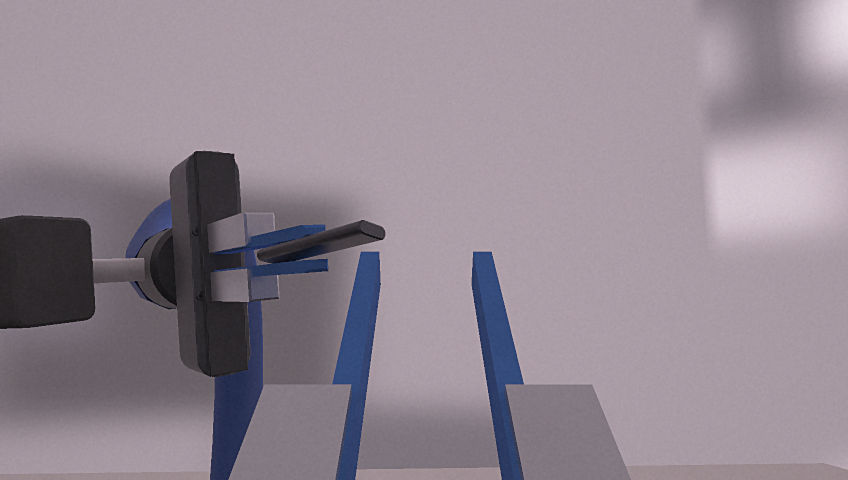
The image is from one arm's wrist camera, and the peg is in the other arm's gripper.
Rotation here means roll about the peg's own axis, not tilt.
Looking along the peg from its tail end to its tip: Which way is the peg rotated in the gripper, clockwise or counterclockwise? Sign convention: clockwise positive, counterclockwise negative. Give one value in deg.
-16

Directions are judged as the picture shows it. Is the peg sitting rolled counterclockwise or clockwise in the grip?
Clockwise

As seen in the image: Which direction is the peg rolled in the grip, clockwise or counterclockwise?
Clockwise

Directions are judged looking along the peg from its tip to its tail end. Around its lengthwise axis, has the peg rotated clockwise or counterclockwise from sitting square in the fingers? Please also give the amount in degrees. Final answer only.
Clockwise, 16 degrees
